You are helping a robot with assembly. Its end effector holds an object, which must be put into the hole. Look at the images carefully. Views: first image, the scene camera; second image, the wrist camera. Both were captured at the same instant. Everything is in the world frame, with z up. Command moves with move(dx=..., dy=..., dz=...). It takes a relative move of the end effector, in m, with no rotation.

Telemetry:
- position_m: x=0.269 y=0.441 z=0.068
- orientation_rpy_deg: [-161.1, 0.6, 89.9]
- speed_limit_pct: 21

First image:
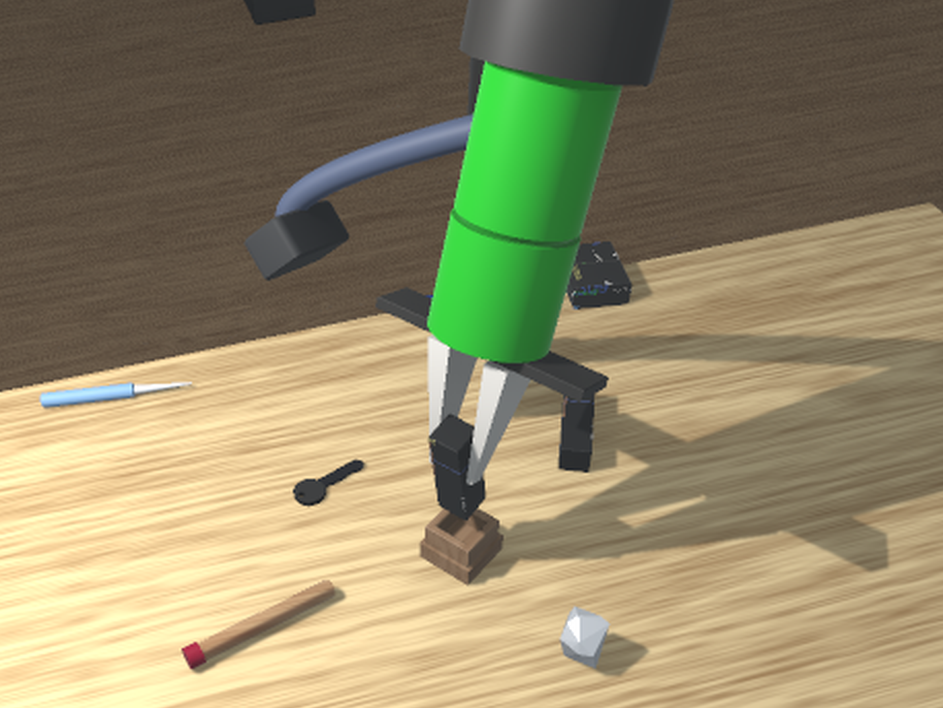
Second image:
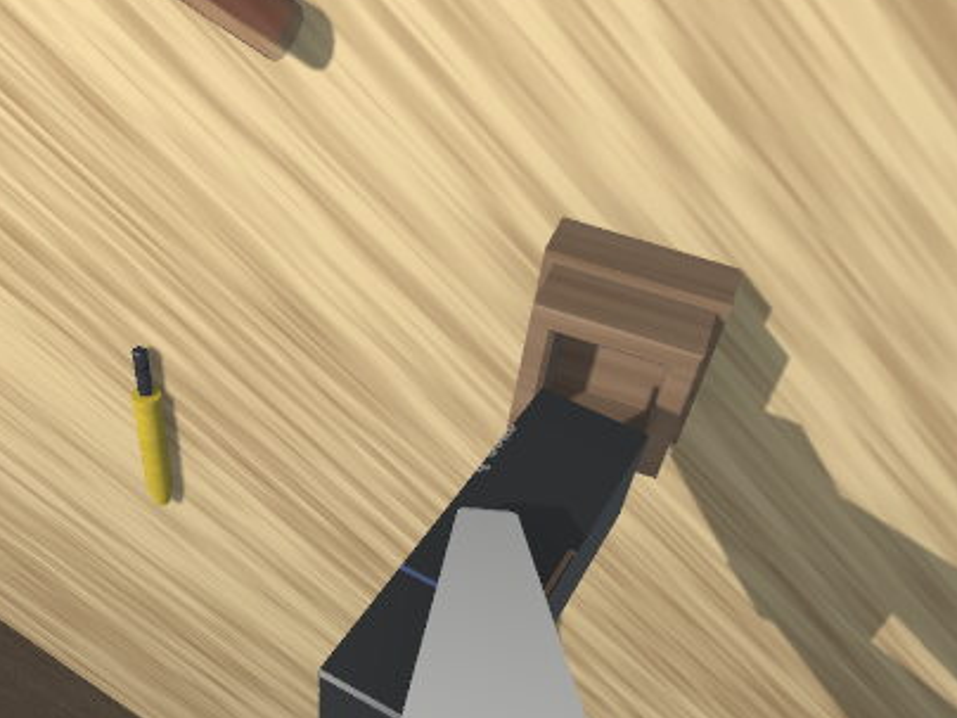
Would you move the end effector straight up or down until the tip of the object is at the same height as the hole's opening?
move(dx=0.000, dy=0.000, dz=-0.015)
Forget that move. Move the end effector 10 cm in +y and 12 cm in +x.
move(dx=0.120, dy=0.100, dz=0.000)
